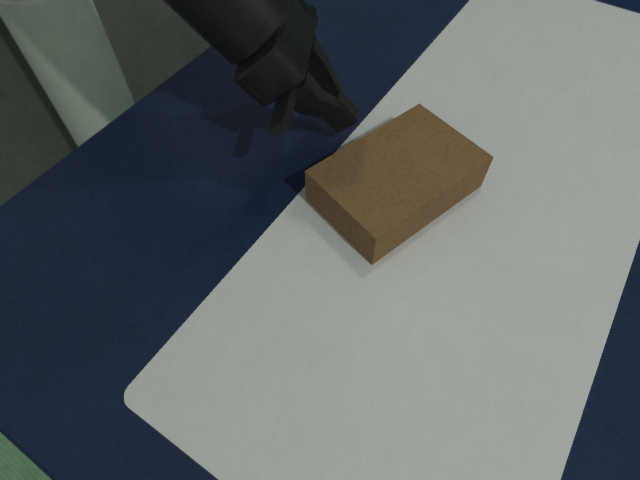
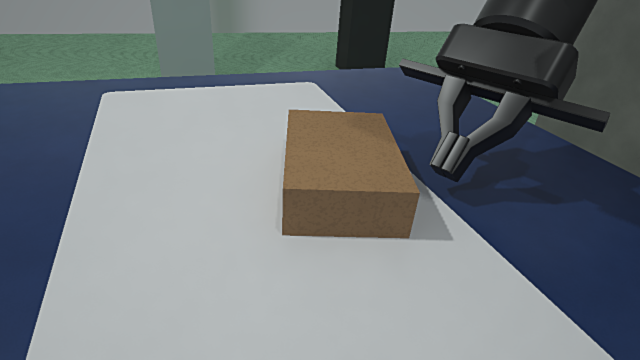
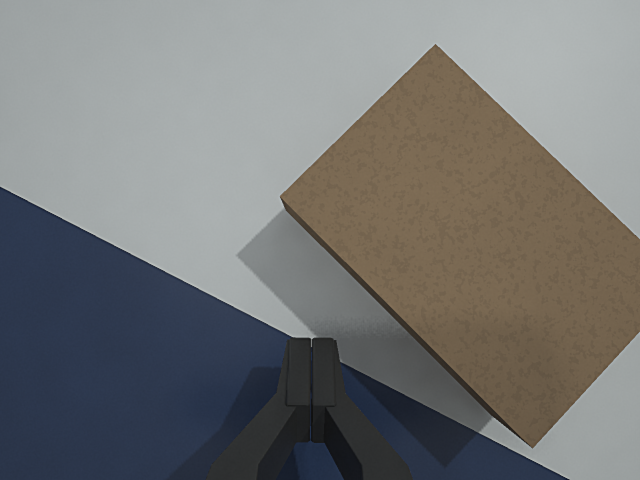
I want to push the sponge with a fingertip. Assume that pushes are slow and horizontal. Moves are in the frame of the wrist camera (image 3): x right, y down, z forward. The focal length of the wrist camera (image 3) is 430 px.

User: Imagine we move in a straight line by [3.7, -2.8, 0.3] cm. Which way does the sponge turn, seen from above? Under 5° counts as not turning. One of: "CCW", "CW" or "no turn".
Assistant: no turn
